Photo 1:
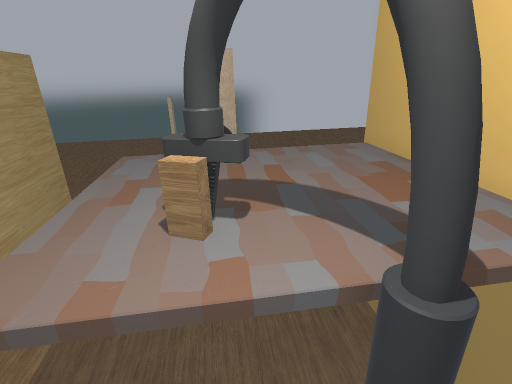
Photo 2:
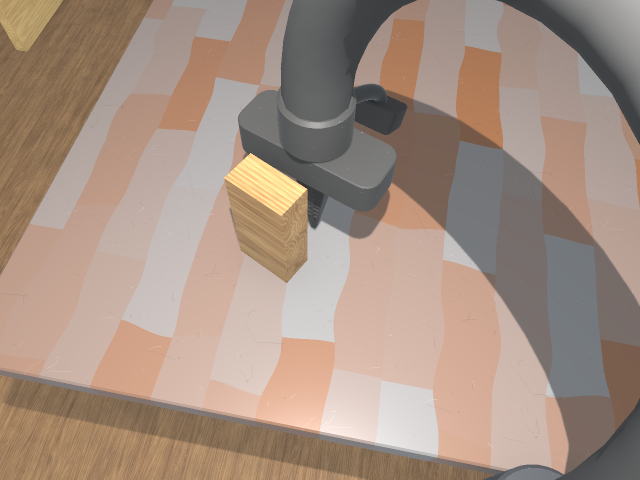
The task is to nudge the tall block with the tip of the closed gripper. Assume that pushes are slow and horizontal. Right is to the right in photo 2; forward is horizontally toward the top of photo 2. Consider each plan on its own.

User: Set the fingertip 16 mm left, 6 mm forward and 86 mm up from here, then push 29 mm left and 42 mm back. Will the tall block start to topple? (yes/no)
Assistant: yes

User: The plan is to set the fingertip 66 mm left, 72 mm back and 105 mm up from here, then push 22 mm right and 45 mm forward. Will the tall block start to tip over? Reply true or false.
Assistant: true

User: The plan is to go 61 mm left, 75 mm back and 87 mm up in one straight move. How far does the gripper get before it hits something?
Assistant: About 6 mm
